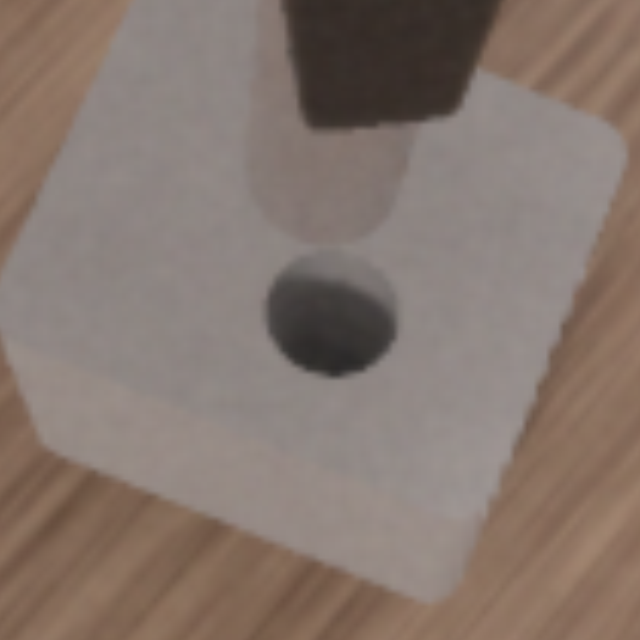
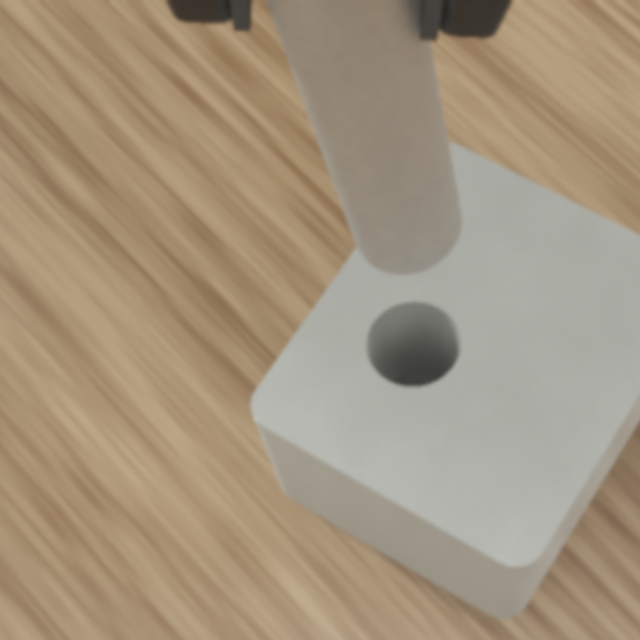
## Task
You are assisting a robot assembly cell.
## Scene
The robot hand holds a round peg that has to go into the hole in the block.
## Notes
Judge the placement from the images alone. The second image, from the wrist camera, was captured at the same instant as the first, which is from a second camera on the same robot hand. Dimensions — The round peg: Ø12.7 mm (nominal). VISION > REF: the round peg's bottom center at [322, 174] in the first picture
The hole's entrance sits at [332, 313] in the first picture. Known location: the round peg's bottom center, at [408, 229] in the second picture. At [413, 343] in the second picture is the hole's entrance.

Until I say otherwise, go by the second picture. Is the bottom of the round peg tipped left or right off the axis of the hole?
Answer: Right
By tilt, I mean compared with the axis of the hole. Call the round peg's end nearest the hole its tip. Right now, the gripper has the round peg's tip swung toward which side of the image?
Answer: Right
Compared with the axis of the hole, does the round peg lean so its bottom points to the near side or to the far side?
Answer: Far side
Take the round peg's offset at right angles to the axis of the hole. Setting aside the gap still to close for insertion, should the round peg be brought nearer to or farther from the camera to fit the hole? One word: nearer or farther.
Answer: nearer
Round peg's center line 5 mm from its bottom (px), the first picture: [328, 145]
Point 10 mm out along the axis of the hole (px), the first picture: [335, 260]
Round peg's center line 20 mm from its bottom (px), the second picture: [378, 117]
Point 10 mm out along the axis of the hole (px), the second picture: [411, 305]
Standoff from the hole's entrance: 24.2 mm
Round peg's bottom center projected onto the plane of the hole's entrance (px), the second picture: [413, 333]
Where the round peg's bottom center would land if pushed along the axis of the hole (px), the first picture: [317, 315]
